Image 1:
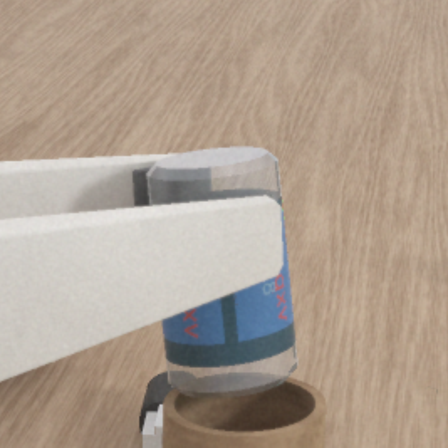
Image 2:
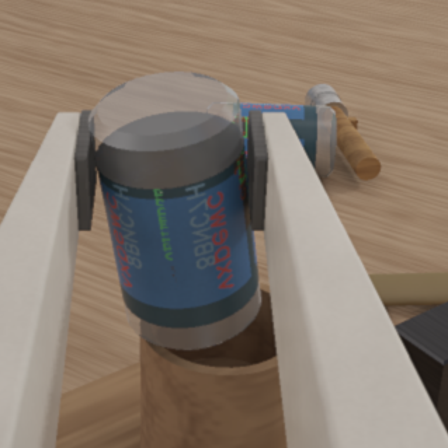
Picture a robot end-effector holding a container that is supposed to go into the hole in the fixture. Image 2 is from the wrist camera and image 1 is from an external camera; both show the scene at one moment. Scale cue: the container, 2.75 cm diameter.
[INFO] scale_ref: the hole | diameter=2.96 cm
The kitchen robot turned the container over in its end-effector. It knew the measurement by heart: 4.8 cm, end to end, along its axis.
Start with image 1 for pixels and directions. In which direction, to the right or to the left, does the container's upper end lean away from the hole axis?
left

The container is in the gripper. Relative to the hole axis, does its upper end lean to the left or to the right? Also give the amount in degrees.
left, 7°

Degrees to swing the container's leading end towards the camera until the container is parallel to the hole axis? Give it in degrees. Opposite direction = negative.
-5

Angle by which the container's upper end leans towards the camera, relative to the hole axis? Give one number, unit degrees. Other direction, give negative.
-5

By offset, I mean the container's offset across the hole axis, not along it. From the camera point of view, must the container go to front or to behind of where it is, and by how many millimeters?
To front, 5.4 mm
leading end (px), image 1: (234, 380)
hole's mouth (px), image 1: (245, 402)
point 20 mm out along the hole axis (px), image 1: (248, 312)
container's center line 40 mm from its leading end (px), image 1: (215, 196)
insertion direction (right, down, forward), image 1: [-0.06, 0.98, 0.18]
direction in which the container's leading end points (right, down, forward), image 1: [0.08, 0.99, 0.10]
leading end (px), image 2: (194, 310)
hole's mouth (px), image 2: (223, 322)
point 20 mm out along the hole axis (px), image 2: (226, 238)
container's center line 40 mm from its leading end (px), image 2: (168, 141)
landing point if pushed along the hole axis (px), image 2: (194, 321)
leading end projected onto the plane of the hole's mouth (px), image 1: (233, 392)

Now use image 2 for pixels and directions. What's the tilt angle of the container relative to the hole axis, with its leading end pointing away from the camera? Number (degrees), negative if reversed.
5

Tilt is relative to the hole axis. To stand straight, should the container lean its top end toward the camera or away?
away
